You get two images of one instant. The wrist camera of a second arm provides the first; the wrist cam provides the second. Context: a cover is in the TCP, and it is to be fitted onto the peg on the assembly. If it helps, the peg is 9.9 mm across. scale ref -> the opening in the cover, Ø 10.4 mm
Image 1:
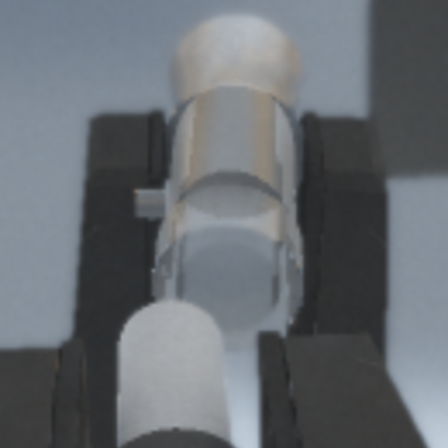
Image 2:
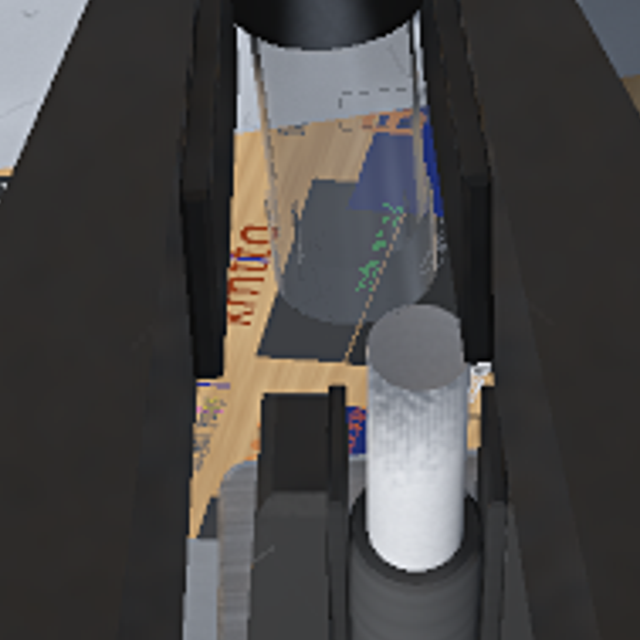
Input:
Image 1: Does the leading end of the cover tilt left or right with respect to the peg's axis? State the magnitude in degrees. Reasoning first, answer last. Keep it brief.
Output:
Leading end at [227, 289]
50 mm back along its center line: [236, 86]
If it were straight, that would be at [209, 130]
The difference has a component of 29.7 px right
At about 8.0 px/mm, that's 29.7 / 8.0 = 3.7 mm
Its rear end leans asin(3.7 / 50) = 4° that way, so its leading end points left
Answer: Left, 4 degrees

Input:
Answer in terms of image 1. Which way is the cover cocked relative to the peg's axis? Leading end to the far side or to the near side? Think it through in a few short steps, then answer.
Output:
Leading end at [227, 289]
50 mm back along its center line: [236, 86]
If it were straight, that would be at [209, 130]
The difference has a component of 42.8 px to the near side
At about 7.62 px/mm, that's 42.8 / 7.62 = 5.6 mm
Its rear end leans asin(5.6 / 50) = 6° that way, so its leading end points to the far side
Answer: Far side

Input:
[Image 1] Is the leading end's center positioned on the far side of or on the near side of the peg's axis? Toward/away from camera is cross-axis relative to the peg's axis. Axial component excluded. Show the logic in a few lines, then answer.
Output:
Leading end at [227, 289], peg at [171, 348]
Gap along the axis ≈ 9.3 mm
Pushed straight on, it lands at [232, 328]
Its miss has a component of 15.0 px to the near side
Scale that way ≈ 9.56 px/mm
Offset = 15.0 / 9.56 = 1.6 mm
Answer: Near side

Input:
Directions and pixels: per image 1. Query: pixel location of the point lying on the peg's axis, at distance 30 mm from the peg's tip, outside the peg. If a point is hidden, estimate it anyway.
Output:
[166, 231]

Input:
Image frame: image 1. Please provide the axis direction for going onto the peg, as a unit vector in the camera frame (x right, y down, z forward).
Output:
[0.04, 0.36, -0.93]

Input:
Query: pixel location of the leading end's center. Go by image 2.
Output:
[355, 265]

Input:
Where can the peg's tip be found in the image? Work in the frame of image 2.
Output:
[419, 346]

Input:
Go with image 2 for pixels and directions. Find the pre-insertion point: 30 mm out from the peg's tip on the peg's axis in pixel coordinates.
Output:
[423, 118]

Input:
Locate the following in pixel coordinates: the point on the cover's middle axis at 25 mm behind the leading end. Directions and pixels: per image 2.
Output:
[333, 44]

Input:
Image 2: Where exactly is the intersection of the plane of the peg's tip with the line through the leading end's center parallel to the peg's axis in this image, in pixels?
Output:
[356, 331]
